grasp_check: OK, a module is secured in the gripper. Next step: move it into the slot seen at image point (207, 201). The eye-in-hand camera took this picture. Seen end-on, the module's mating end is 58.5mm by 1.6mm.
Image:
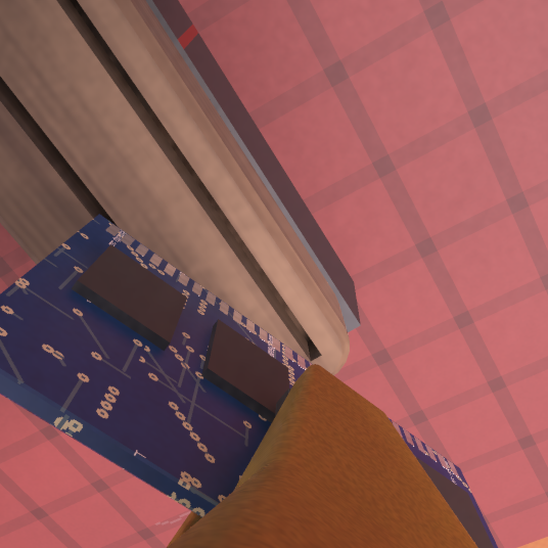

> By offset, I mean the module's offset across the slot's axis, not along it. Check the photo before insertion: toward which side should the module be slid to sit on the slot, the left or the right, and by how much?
The left, 10.4 mm

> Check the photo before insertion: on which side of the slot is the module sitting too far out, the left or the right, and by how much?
The right, 10.4 mm

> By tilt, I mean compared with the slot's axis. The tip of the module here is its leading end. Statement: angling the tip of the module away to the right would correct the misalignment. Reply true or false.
false

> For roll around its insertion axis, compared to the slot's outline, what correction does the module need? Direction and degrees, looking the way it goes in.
Clockwise 21°

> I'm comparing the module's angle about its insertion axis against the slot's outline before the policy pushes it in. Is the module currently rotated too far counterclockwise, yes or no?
Yes.

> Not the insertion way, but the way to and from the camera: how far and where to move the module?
16.5 mm closer to the camera

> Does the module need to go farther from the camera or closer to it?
Closer to the camera, by 16.5 mm.

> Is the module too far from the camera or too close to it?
Too far from the camera, by 16.5 mm.

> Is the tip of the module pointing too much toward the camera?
No

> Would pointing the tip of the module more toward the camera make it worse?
No

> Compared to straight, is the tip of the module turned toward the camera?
No
